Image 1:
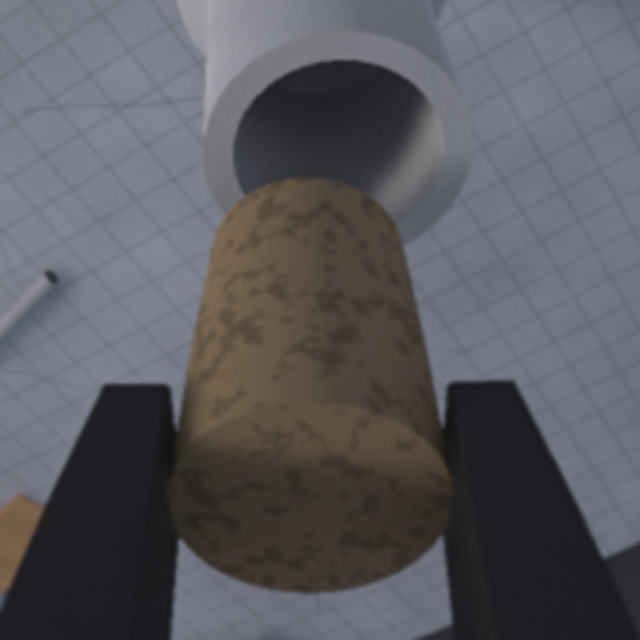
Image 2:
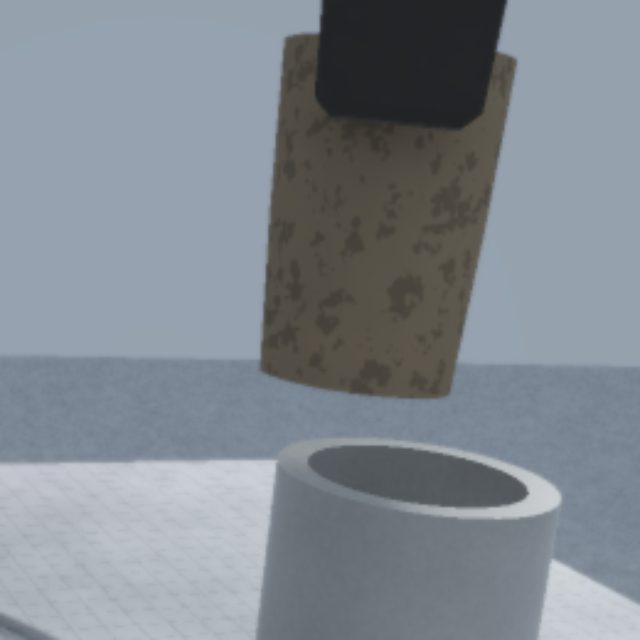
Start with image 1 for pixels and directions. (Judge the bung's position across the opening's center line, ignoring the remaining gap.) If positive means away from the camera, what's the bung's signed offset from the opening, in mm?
+8 mm

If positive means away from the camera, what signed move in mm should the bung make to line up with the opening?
-8 mm

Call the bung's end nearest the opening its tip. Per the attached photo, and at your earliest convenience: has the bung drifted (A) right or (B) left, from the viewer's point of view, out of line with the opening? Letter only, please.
B

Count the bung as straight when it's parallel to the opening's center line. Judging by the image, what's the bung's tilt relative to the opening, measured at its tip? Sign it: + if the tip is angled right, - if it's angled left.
2.9°

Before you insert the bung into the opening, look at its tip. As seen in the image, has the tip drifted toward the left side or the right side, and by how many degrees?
The right side, 2.9 degrees
